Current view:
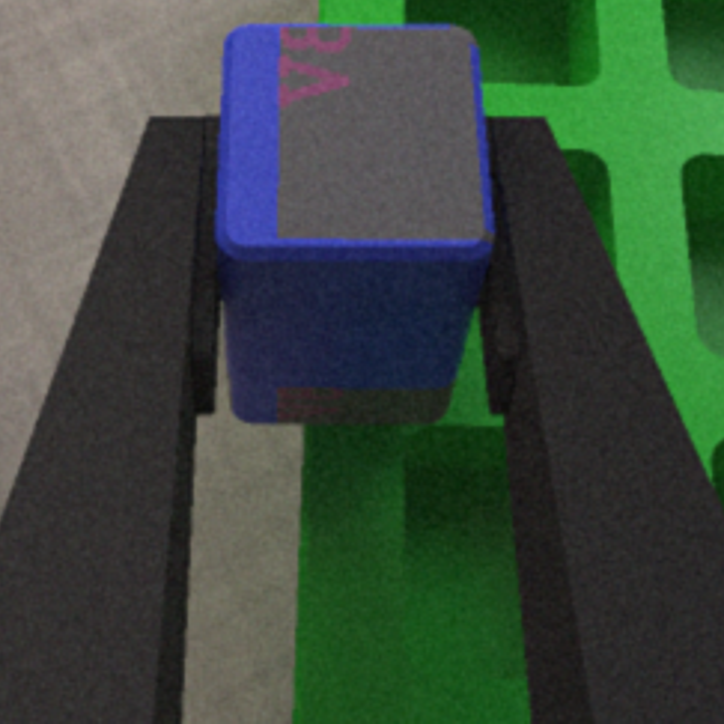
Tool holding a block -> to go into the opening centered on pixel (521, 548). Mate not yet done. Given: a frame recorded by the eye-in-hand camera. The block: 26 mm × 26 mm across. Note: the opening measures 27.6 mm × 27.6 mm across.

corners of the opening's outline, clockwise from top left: [403, 422], [630, 431], [650, 685], [403, 675]
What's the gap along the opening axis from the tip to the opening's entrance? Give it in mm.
Hard to tell when looking along the axis: about 0 to 14 mm. A look from the side would settle it.
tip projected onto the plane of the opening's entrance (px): [336, 335]
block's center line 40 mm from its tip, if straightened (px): [349, 196]
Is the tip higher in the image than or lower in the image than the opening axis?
higher
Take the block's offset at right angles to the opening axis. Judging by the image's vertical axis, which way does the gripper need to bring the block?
Down
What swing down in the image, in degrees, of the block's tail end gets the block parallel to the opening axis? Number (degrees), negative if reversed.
4.8
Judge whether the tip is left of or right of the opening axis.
left
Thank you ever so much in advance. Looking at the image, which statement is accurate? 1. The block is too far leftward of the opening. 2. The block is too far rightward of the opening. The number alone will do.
1
